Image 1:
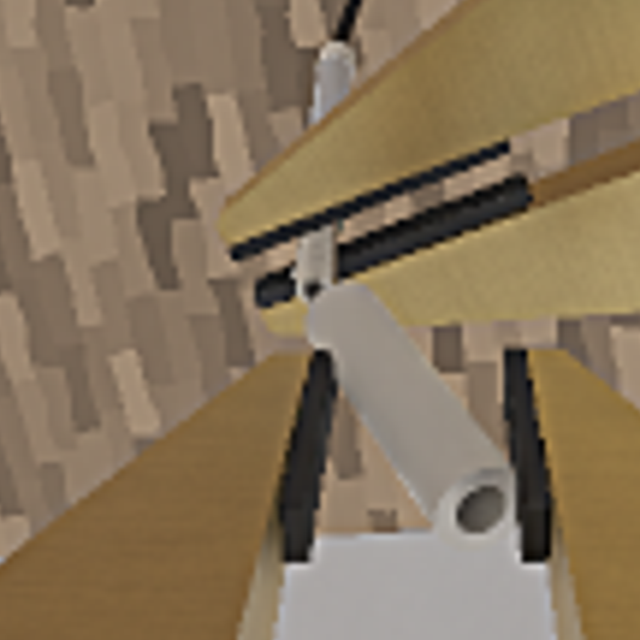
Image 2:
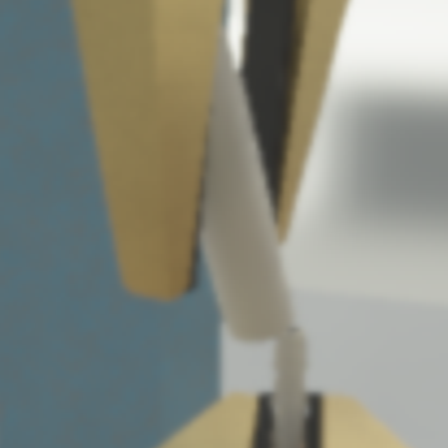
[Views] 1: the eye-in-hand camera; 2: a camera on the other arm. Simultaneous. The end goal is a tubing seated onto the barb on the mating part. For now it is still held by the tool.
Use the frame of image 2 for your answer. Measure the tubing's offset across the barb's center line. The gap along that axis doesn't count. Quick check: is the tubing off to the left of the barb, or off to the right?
It's off to the left.

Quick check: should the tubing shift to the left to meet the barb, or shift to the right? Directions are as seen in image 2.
It should shift to the right.

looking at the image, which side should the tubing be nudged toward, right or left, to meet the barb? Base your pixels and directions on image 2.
right

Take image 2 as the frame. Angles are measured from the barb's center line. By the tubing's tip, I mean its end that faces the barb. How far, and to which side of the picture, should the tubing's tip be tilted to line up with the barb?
11.8° to the left

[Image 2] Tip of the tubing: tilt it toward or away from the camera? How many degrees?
Toward, 15.9°

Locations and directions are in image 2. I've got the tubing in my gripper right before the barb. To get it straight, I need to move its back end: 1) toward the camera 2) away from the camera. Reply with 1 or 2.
2

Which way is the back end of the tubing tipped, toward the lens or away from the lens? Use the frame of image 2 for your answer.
Toward the lens

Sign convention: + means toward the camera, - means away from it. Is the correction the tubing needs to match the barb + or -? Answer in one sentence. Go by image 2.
The correction is -.

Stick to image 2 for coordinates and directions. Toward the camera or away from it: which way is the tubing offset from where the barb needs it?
Toward

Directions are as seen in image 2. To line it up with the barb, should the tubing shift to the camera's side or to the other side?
the other side
